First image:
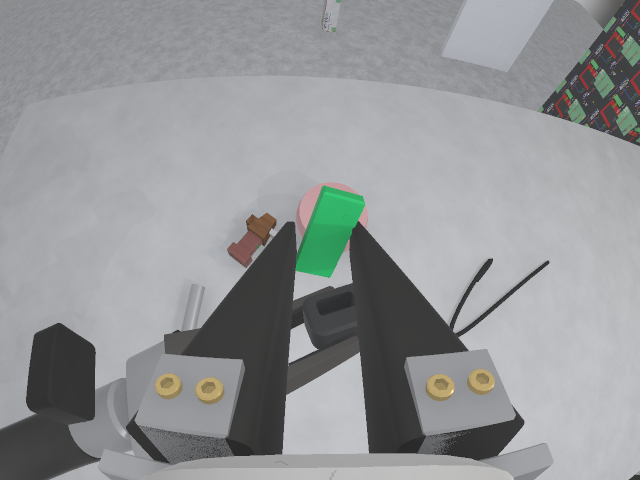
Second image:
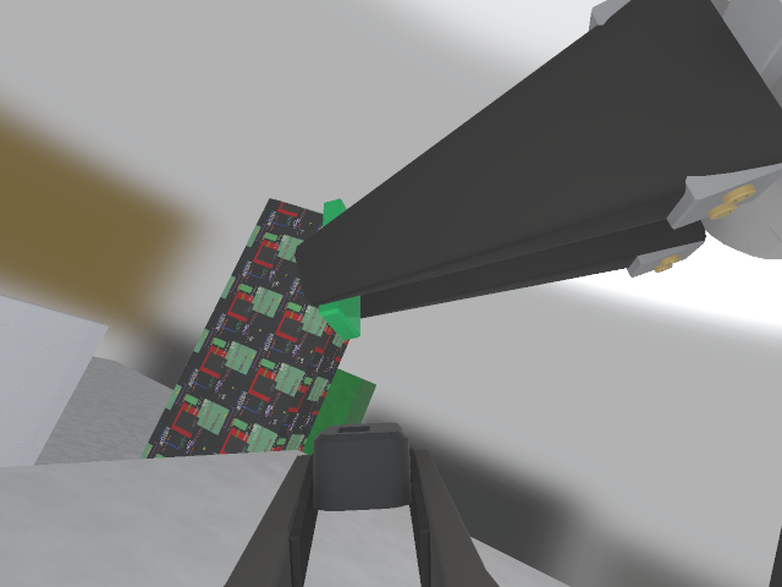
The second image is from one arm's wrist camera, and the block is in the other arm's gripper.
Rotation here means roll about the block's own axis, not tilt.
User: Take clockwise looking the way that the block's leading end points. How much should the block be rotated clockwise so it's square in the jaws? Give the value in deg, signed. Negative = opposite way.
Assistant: +3
